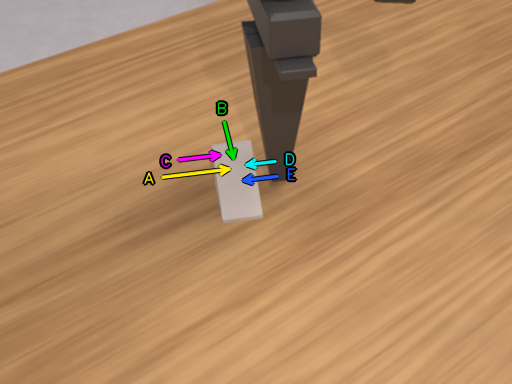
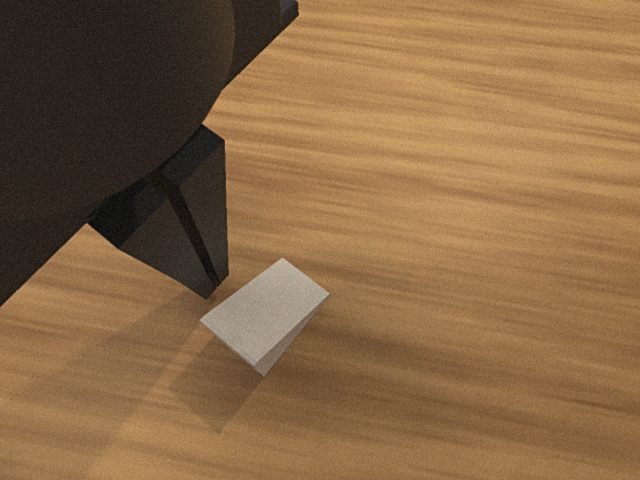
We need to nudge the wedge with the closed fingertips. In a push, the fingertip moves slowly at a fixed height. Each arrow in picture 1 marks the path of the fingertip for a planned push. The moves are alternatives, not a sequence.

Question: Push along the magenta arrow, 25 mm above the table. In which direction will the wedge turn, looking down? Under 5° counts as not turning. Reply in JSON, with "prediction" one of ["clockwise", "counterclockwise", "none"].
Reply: {"prediction": "clockwise"}

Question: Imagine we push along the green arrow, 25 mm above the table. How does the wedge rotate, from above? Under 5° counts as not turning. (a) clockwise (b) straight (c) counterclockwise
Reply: b
